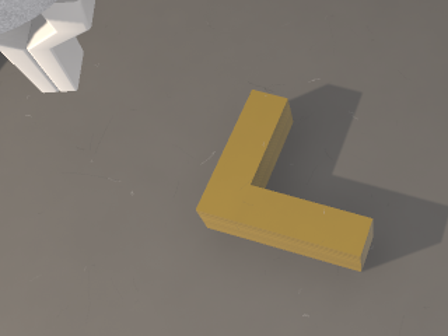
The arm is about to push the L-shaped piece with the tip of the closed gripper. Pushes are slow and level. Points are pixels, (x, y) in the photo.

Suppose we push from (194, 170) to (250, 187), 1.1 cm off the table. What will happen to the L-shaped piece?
It slides along with almost no turn.
